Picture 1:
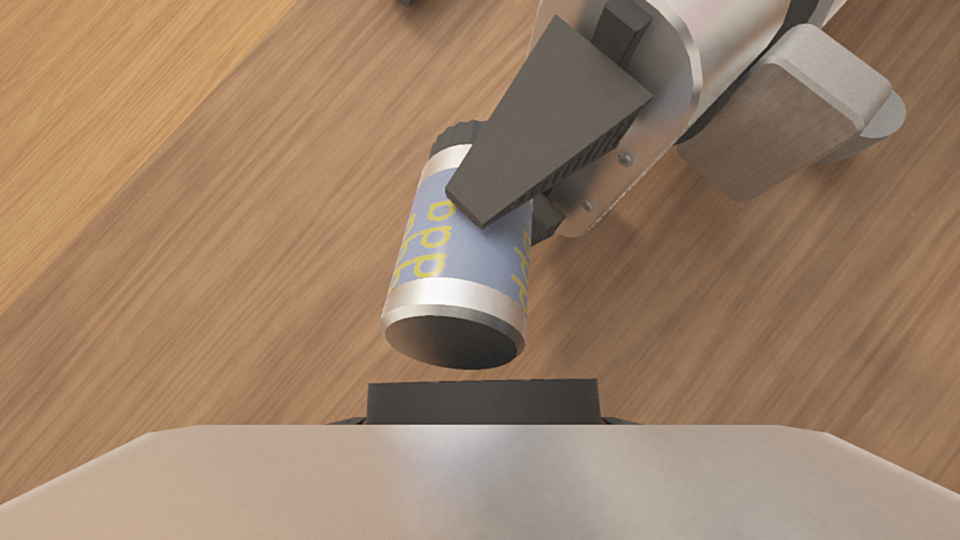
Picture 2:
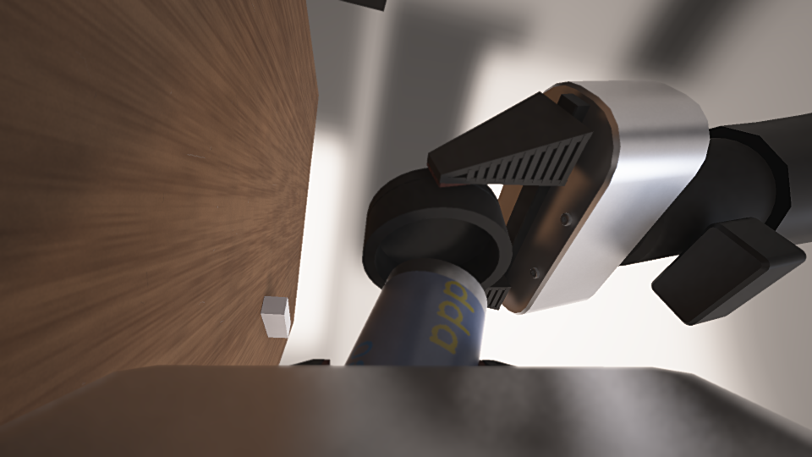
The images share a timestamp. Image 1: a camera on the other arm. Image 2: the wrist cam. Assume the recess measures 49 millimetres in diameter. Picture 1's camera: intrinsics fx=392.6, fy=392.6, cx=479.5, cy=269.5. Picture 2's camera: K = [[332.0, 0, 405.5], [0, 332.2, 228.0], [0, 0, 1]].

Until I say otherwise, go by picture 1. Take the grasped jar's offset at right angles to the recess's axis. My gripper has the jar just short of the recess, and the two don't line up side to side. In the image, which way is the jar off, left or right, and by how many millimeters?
Left, 8.4 mm
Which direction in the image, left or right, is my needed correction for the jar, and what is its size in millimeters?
Right, 8.4 mm
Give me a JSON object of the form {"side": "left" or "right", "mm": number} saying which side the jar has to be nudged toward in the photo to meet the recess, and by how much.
{"side": "right", "mm": 8.4}
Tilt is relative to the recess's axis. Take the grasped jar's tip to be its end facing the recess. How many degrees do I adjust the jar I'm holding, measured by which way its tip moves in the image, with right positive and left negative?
8.1°
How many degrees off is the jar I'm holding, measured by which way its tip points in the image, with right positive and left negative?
-8.1°
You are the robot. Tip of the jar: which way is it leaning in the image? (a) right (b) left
b
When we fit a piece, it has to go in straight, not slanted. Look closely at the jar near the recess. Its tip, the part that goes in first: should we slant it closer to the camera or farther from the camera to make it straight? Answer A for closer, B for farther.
B
